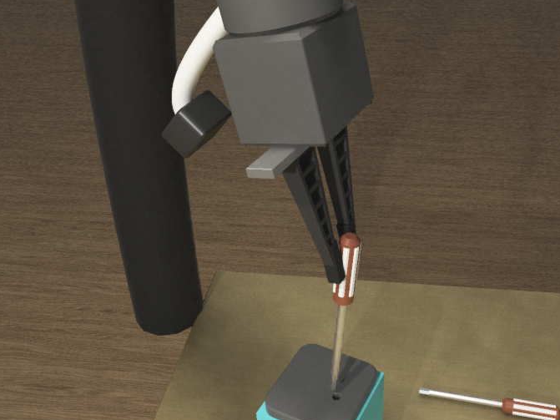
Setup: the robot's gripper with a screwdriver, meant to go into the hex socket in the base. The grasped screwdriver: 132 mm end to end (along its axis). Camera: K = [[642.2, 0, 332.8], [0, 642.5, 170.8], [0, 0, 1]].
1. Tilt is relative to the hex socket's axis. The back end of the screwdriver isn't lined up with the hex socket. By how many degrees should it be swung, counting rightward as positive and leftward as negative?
-6°

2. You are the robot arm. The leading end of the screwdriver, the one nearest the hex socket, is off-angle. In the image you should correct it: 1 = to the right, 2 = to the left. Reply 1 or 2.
1

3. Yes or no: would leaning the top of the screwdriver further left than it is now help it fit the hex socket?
yes

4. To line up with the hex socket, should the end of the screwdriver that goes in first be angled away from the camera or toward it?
away

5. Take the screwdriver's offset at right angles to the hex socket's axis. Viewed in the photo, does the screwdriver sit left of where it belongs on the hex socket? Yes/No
Yes
